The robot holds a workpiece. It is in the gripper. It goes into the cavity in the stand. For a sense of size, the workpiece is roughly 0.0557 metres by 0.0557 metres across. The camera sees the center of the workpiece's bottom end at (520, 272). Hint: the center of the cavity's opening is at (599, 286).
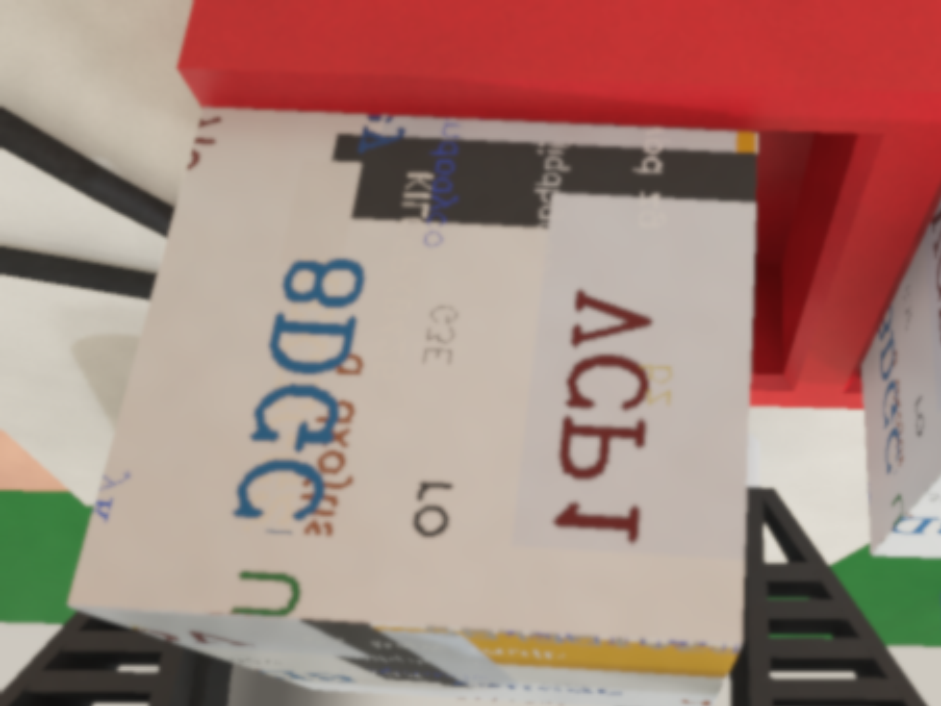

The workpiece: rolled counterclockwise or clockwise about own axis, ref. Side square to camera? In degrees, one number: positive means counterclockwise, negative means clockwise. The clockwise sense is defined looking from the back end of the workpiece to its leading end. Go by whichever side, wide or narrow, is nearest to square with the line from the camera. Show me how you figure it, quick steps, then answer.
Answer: Across its leading end, its midline runs from (306, 262) to (737, 283)
Square to the camera, that would run from (293, 235) to (728, 307)
So it's rolled about 12° counterclockwise
Final answer: 12

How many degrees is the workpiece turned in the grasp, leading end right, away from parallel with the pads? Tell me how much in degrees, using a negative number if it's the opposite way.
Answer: 3

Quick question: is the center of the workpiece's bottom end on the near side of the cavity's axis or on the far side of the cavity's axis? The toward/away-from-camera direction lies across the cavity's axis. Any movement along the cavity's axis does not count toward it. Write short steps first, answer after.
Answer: Leading end at (520, 272), cavity at (599, 286)
Gap along the axis ≈ 1.0 mm
Pushed straight in, it lands at (521, 265)
Its miss has a component of 12.4 px to the near side
Scale that way ≈ 4.13 px/mm
Offset = 12.4 / 4.13 = 3.0 mm
Final answer: Near side

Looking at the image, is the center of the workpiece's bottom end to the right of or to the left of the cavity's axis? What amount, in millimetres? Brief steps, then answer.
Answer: Leading end at (520, 272), cavity at (599, 286)
Gap along the axis ≈ 1.0 mm
Pushed straight in, it lands at (521, 265)
Its miss has a component of 79.6 px left
Scale that way ≈ 7.68 px/mm
Offset = 79.6 / 7.68 = 10.4 mm
Final answer: Left, 10.4 mm

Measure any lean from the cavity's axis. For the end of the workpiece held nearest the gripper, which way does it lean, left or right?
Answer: left

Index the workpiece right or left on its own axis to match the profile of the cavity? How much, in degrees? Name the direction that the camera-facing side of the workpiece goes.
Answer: Right, 1°

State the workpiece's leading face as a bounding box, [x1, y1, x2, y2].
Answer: [203, 105, 758, 380]

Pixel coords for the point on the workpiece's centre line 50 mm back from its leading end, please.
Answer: (471, 663)

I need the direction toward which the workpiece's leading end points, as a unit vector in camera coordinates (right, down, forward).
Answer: [0.06, -0.94, 0.32]

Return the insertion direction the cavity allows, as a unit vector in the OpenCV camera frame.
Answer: [0.03, -0.95, 0.32]

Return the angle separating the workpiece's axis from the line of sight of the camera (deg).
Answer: 59°

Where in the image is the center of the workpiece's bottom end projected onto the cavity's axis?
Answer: (599, 293)

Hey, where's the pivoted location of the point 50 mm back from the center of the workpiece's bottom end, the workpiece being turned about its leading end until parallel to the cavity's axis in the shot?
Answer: (485, 663)

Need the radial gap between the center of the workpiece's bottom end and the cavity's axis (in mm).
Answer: 10.8 mm
